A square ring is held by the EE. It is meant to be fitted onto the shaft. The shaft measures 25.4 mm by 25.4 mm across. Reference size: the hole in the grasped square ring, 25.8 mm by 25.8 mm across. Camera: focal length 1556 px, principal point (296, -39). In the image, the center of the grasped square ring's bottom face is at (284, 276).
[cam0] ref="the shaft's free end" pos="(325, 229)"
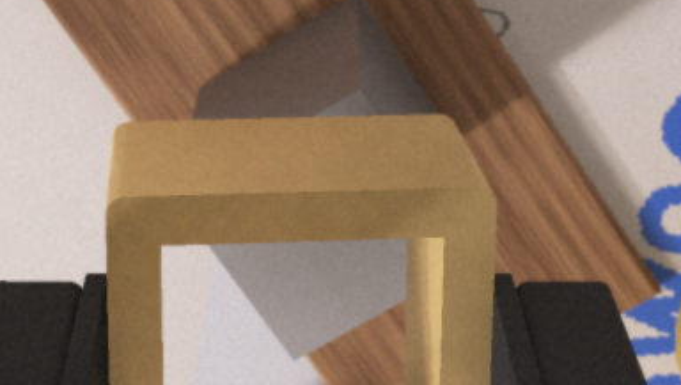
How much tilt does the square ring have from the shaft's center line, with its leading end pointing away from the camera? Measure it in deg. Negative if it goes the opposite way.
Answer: +5

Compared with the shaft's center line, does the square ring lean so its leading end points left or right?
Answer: Left

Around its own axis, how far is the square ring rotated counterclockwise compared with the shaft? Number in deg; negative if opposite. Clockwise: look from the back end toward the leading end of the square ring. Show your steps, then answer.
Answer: Across its leading end, its midline runs from (115, 282) to (451, 271)
Matched to the shaft, that would run from (145, 367) to (425, 185)
So it's rolled about 34° clockwise
Answer: -34

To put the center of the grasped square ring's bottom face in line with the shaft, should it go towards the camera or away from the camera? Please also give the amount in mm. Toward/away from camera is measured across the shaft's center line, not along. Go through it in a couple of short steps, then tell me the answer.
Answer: Leading end at (284, 276), shaft at (325, 229)
Gap along the axis ≈ 16.1 mm
Pushed straight on, it lands at (289, 206)
Its miss has a component of 21.2 px towards the camera
Scale that way ≈ 7.8 px/mm
Offset = 21.2 / 7.8 = 2.7 mm
Answer: 2.7 mm away

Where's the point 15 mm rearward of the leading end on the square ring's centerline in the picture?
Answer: (297, 343)

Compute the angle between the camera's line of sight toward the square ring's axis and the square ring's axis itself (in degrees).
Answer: 25

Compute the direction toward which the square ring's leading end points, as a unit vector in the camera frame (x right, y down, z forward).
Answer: [-0.09, -0.23, 0.97]
